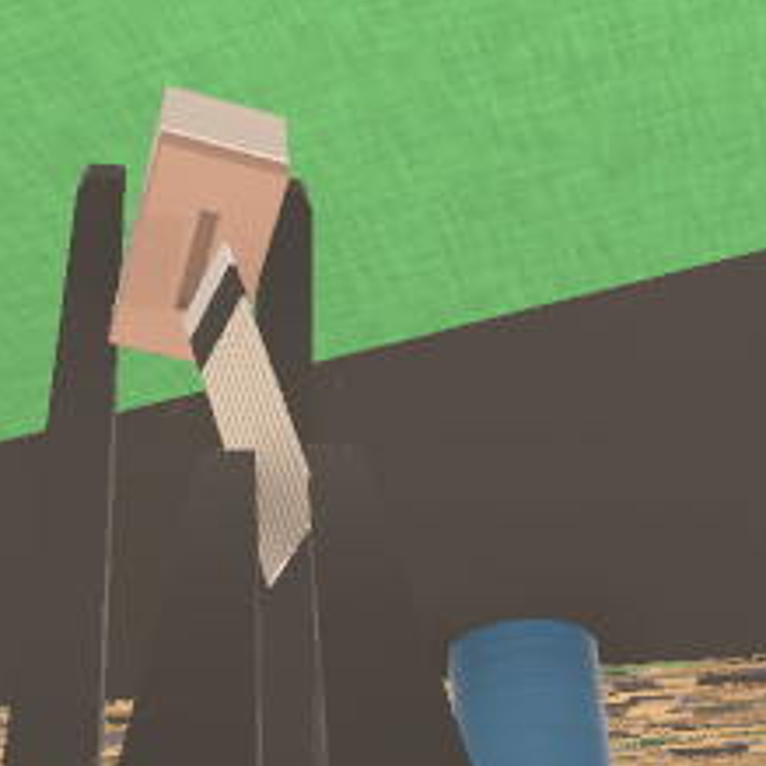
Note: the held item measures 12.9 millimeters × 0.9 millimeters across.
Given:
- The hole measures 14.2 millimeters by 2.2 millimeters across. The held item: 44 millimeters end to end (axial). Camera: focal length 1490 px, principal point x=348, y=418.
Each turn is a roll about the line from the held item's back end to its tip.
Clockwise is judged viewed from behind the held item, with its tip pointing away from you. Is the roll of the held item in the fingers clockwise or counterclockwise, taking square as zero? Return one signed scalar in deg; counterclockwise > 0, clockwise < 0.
-27
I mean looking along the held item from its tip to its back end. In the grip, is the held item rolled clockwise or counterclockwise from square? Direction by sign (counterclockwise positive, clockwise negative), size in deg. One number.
27
